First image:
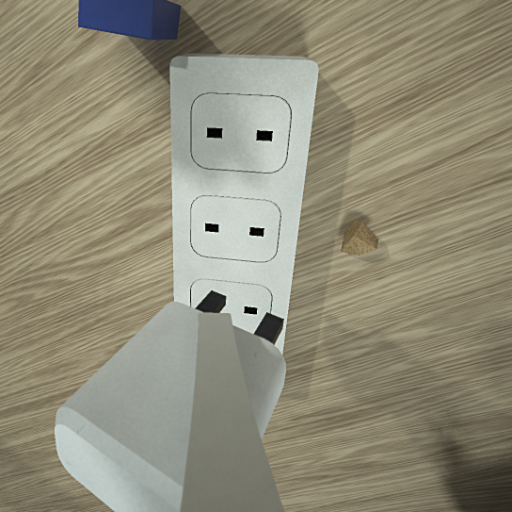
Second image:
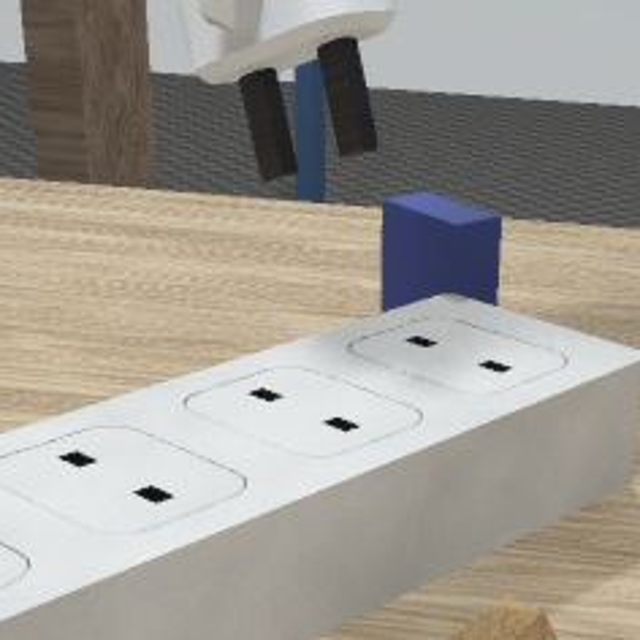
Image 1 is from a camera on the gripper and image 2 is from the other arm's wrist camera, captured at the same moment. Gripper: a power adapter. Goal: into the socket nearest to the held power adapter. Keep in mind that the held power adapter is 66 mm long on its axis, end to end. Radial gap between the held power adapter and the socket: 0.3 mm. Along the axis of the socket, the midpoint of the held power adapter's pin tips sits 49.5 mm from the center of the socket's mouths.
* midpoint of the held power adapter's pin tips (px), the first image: [246, 307]
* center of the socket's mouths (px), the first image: [234, 229]
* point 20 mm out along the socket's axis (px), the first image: [230, 252]
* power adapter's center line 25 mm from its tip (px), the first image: [213, 355]
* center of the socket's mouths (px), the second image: [302, 409]
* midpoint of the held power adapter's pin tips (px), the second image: [319, 167]
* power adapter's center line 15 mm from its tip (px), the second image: [300, 80]
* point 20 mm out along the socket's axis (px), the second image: [301, 312]
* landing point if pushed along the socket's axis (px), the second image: [320, 424]
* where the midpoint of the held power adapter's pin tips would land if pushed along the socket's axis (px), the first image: [250, 236]

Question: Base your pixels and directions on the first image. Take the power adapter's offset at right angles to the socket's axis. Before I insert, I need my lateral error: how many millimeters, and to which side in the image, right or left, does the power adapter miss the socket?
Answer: 8.1 mm, right

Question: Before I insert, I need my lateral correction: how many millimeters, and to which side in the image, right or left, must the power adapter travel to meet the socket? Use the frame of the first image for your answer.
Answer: 8.1 mm, left

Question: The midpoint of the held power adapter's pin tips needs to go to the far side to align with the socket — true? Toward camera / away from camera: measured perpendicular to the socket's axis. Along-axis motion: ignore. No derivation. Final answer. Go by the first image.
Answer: no

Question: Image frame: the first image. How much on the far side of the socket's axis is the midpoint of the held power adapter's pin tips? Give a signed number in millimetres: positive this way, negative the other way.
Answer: 2.6

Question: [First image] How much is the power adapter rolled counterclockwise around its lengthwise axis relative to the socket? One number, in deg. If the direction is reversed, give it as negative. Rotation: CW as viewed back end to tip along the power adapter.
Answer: -1

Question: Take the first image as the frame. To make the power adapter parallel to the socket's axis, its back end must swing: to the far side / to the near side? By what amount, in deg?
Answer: 2° to the far side

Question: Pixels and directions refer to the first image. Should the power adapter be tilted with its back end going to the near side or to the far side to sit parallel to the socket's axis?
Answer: far side

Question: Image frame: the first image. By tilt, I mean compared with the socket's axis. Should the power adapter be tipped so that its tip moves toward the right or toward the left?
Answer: Its tip should move toward the left.

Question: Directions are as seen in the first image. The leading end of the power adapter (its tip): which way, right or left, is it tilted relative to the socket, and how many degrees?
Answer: Right, 21°
